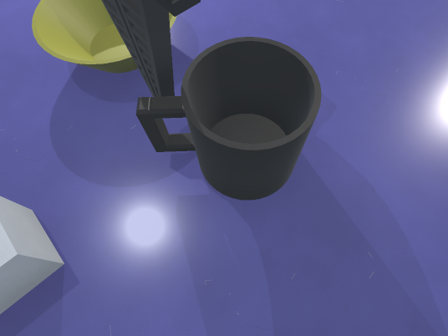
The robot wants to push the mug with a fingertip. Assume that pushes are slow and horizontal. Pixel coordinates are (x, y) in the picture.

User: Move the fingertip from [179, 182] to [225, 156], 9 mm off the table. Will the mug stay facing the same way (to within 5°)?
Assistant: Yes
